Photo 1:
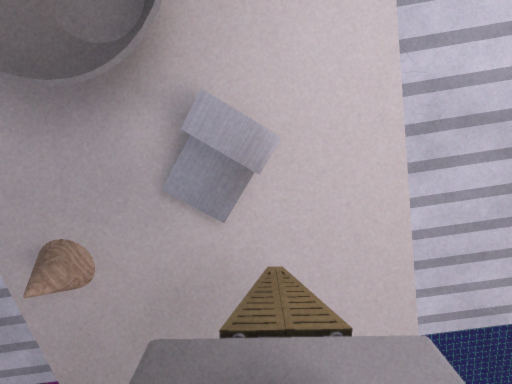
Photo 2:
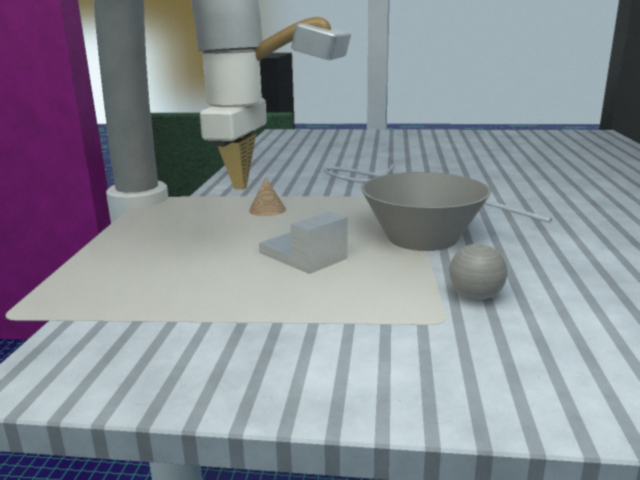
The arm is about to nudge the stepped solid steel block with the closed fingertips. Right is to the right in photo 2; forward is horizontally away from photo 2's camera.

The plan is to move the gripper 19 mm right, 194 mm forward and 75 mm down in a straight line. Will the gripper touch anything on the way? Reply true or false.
true
